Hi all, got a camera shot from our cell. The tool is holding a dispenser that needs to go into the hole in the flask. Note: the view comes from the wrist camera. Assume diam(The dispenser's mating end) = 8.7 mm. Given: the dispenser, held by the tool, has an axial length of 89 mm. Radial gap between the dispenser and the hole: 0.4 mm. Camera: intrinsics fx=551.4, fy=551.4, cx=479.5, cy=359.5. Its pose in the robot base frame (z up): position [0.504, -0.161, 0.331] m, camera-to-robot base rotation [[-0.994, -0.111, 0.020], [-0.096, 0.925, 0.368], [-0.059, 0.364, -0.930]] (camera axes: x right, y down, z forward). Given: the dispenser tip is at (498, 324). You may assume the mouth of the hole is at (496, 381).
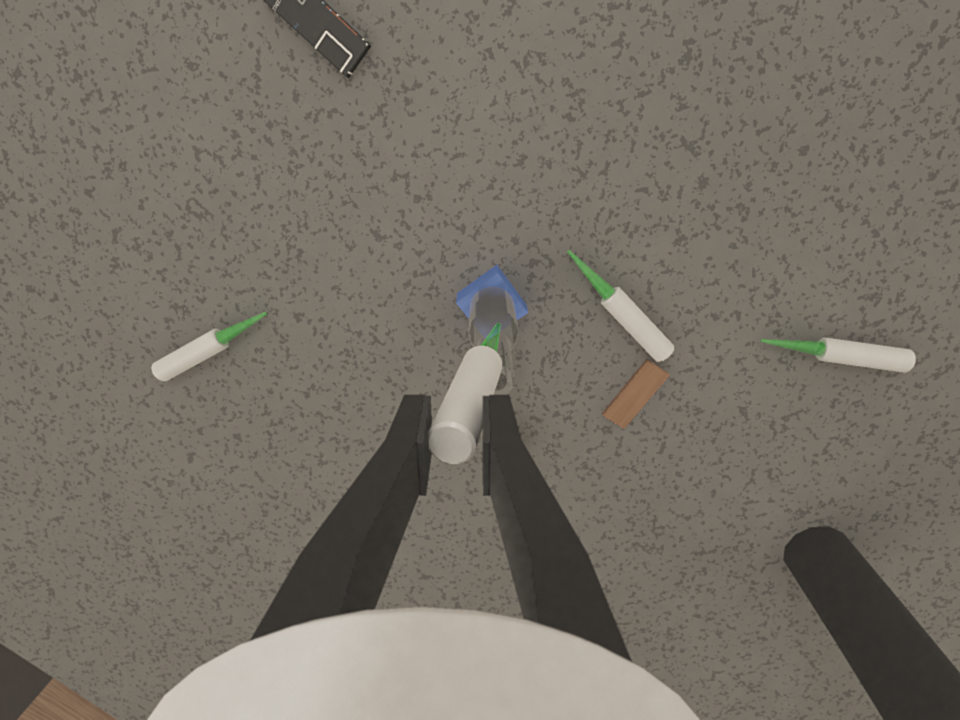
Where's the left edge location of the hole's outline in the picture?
(485, 382)
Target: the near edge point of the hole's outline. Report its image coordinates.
(495, 371)
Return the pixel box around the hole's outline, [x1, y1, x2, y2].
[485, 371, 507, 390]
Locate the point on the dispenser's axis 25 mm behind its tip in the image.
(488, 349)
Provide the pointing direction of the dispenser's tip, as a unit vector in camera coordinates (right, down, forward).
[0.18, -0.43, 0.88]
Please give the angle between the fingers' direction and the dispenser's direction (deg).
10
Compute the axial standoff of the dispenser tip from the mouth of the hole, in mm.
0.3
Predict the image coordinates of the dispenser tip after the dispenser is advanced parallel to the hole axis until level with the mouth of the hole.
(498, 324)
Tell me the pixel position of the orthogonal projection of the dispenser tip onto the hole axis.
(496, 381)
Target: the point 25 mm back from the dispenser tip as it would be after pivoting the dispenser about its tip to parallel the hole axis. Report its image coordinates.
(500, 349)
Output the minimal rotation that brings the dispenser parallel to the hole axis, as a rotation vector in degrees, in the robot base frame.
[1, -10, 1]
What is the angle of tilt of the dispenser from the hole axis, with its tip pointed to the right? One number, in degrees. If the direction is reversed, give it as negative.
10
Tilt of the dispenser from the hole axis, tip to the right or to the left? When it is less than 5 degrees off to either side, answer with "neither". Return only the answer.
right
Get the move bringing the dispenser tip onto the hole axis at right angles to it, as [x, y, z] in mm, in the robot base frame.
[-1.9, 26.9, -2.1]
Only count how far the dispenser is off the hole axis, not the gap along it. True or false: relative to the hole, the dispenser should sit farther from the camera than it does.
True
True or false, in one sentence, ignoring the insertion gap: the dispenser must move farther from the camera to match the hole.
True, it must move farther from the camera.
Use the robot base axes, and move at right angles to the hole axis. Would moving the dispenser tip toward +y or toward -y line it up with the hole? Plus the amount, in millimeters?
26.9 mm +y
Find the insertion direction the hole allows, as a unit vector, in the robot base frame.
[0.07, -0.07, -1.00]
